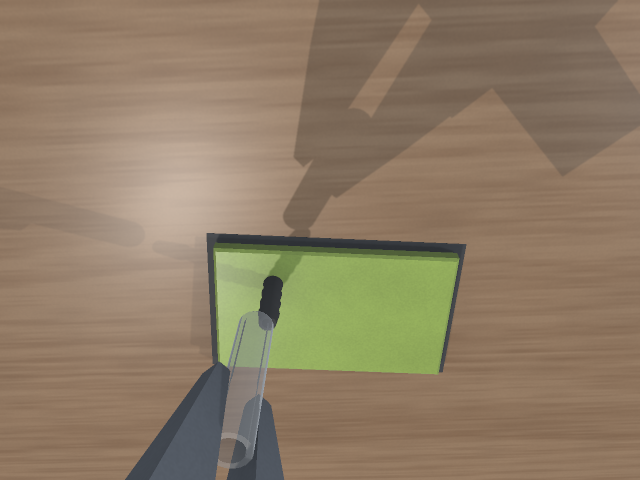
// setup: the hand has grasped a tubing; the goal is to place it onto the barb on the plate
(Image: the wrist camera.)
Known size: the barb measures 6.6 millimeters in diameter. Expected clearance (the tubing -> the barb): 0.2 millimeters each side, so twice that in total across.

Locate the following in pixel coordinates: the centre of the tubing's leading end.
(256, 325)
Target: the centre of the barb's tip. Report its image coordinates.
(267, 323)
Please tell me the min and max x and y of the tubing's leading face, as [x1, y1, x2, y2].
[238, 310, 273, 339]
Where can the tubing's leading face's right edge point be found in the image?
(273, 327)
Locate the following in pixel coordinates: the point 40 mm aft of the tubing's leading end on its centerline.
(234, 427)
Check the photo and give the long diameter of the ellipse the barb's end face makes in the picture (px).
17 px
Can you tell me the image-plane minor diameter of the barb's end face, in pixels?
14 px
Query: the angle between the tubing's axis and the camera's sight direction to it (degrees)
34°
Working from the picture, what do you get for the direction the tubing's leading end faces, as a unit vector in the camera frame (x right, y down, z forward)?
[0.01, -0.41, 0.91]
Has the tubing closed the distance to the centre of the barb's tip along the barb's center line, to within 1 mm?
No
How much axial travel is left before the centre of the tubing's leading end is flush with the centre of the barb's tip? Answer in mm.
4.9 mm
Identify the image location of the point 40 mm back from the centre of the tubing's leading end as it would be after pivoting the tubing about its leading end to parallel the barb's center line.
(237, 432)
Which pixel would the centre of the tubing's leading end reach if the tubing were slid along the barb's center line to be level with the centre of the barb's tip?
(257, 315)
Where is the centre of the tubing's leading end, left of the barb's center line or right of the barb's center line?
Left
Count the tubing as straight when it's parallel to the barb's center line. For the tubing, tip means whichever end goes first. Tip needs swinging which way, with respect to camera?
Toward the camera.
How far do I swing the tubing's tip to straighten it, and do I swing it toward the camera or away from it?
2°, toward the camera
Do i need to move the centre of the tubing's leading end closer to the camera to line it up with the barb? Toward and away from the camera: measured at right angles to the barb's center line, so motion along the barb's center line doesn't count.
No
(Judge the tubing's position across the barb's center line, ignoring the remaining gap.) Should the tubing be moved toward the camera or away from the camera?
away from the camera
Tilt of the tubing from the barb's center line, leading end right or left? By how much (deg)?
Right, 1°
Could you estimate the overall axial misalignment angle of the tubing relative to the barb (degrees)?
2°
